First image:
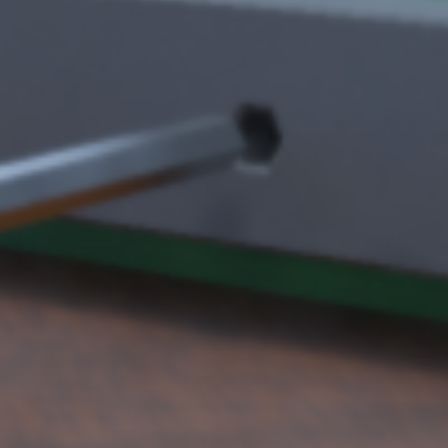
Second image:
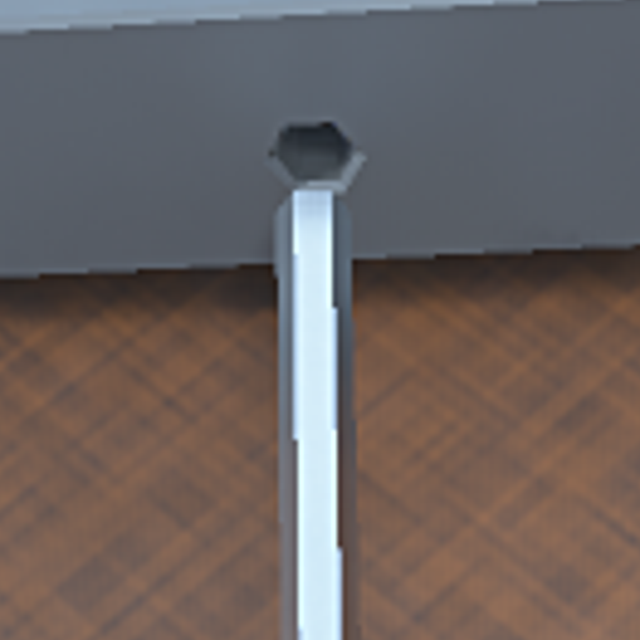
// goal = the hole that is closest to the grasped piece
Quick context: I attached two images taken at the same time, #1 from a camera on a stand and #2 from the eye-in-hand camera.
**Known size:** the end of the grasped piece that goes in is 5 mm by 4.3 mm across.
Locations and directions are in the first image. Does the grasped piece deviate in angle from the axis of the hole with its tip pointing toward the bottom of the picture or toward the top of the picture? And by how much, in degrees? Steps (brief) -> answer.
Tip at (224, 141)
20 mm back along its center line: (81, 177)
If it were straight, that would be at (77, 150)
The difference has a component of 27.1 px toward the bottom of the picture
At about 12.13 px/mm, that's 27.1 / 12.13 = 2.2 mm
Its rear end leans asin(2.2 / 20) = 6° that way, so its tip points toward the top of the picture
Final answer: 6° up
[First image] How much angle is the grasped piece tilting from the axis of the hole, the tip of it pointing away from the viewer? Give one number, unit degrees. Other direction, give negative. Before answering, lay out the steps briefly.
If it were straight, the grasped piece would be seen about 37° from end-on
It's seen about 37° from end-on
Its rear end leans 37 - 37 = 0°
Final answer: 0
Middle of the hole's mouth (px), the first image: (253, 138)
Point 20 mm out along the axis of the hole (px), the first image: (110, 147)
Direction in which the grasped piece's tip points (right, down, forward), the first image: [0.63, -0.16, 0.76]
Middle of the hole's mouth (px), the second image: (314, 159)
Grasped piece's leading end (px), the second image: (313, 208)
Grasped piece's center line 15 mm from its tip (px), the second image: (316, 401)
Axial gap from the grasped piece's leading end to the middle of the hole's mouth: 4.3 mm
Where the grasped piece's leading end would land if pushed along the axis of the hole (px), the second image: (314, 160)
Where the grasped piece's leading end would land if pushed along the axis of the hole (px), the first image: (253, 139)
